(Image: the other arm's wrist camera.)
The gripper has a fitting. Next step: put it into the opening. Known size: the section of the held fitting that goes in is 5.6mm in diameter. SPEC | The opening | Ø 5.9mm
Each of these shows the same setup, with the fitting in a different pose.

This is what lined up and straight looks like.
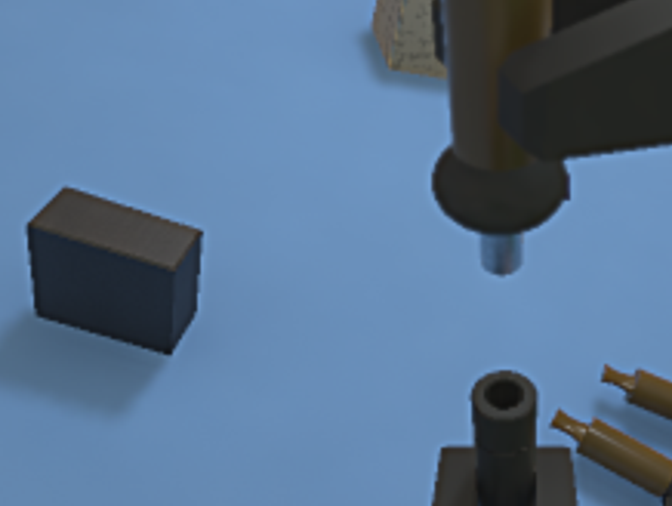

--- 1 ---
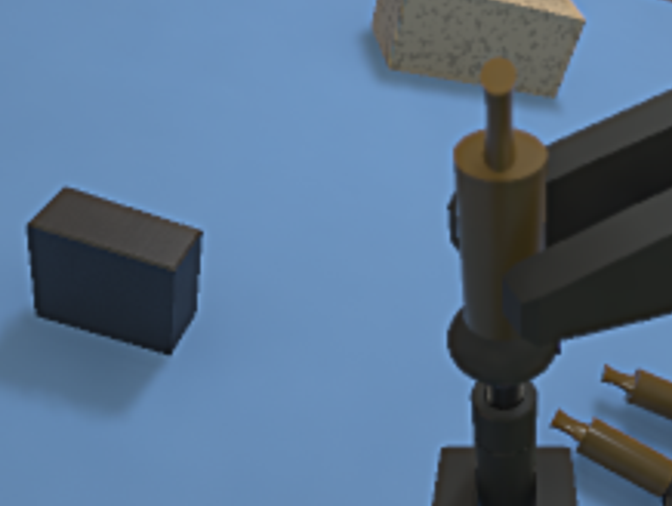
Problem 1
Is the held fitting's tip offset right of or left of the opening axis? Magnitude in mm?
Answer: 0.0 mm

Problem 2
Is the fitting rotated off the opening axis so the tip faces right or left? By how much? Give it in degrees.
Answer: 0°

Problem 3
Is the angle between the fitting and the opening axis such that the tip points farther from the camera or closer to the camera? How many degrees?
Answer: 0°
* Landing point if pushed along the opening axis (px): x=504, y=394
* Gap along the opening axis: 0.1 mm

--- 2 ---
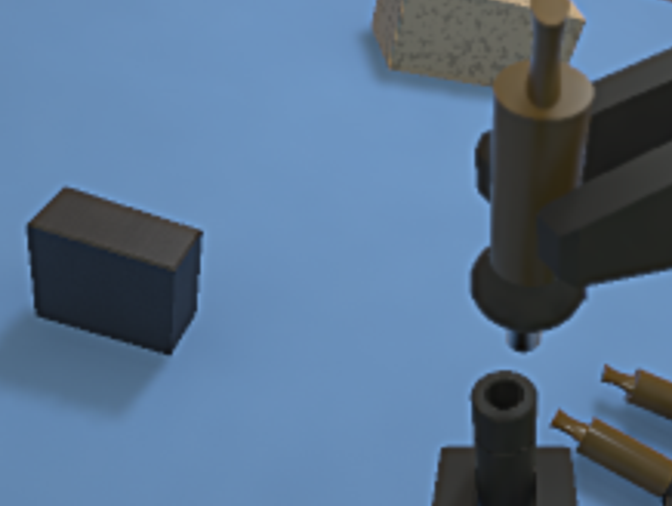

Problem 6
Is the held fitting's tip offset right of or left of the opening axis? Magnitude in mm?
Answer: 3.0 mm right

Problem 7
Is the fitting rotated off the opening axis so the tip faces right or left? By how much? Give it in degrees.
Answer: 2° left

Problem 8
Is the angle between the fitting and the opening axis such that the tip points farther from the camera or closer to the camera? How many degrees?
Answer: 5° farther
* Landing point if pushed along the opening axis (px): x=522, y=373
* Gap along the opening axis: 8.0 mm

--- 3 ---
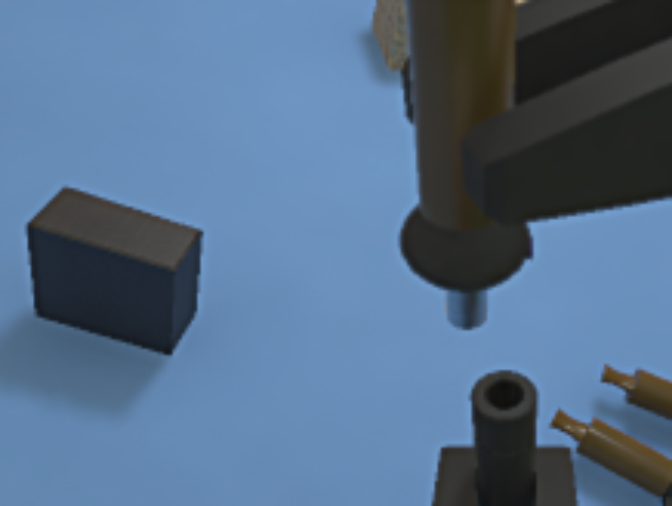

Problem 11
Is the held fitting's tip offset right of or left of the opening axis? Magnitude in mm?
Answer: 4.9 mm left

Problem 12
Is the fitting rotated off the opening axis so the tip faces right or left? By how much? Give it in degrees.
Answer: 2° left

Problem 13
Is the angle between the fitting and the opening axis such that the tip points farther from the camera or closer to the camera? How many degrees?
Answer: 4° closer
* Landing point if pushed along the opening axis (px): x=473, y=408
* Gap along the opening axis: 19.8 mm

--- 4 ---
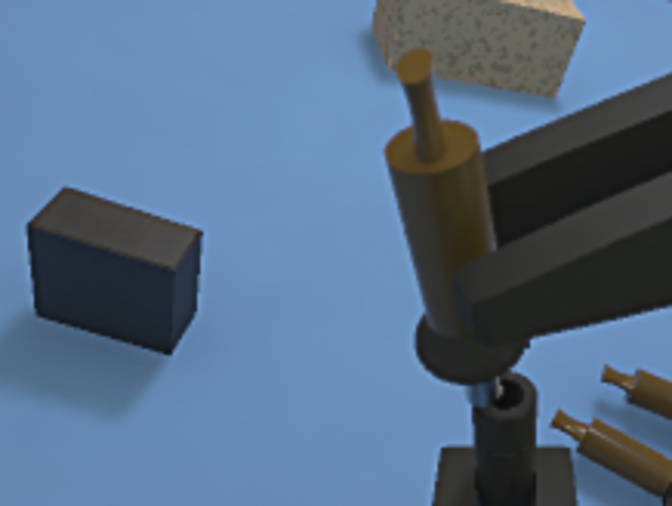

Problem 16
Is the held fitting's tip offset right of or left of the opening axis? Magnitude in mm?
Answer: 3.3 mm left

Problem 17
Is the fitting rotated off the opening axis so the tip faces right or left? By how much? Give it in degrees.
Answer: 6° right

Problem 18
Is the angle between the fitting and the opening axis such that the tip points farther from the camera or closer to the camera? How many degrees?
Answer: 1° closer
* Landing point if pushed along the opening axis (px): x=483, y=401
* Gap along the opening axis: 2.0 mm

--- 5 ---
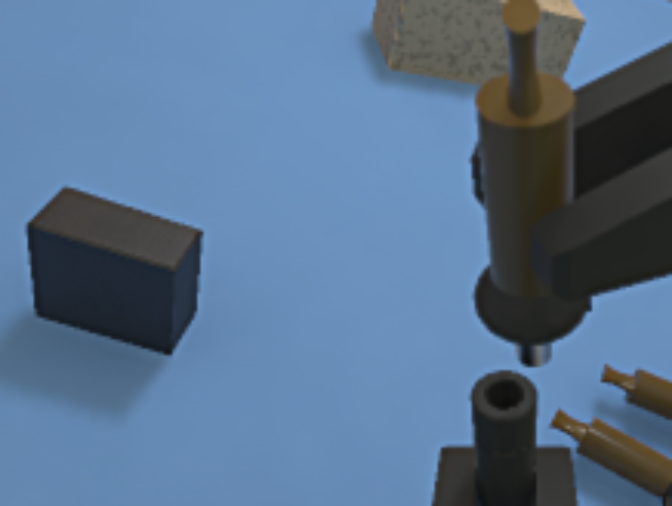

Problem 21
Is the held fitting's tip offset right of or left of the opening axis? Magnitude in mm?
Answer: 4.6 mm right

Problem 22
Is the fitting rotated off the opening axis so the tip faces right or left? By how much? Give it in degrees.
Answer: 2° right

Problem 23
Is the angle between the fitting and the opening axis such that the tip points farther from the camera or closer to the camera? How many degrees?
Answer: 2° farther
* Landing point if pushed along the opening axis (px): x=533, y=383
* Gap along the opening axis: 6.8 mm

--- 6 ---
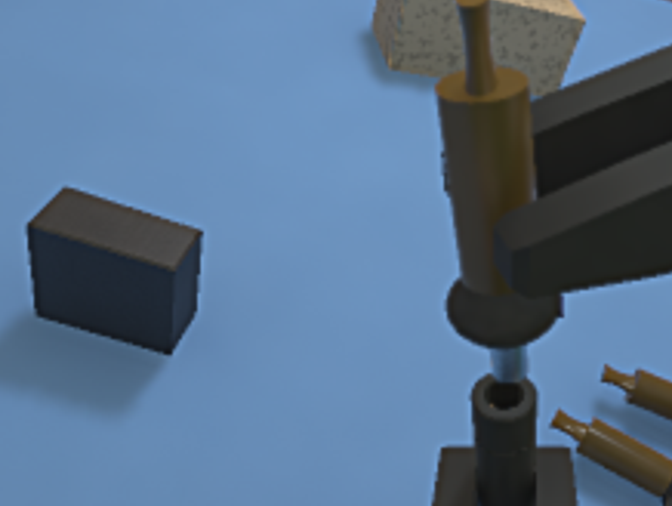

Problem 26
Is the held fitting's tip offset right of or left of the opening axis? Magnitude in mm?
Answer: 1.0 mm right

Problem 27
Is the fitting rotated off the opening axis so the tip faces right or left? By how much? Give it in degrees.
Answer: 4° right

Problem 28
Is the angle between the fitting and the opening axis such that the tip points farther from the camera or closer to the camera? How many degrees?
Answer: 8° closer
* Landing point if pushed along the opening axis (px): x=510, y=396
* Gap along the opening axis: 6.0 mm

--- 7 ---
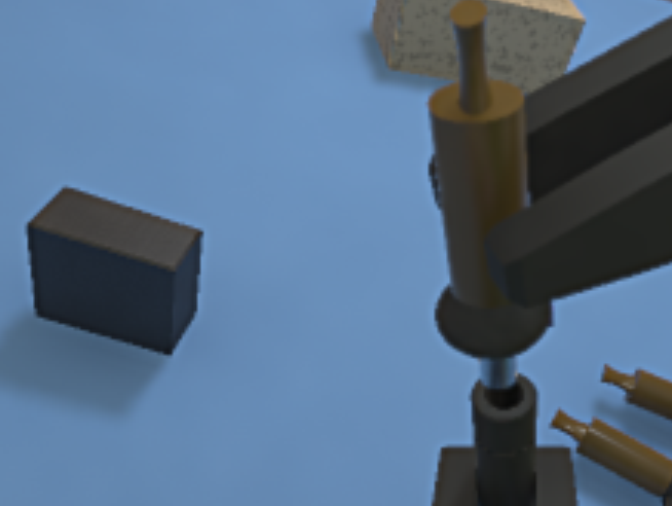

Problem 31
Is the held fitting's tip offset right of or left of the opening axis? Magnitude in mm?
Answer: 0.8 mm left

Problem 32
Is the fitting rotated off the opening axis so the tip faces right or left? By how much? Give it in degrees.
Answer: 2° right

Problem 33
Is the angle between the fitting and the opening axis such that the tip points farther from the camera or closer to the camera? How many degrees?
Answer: 5° closer
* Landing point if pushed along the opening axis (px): x=499, y=400
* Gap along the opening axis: 5.5 mm
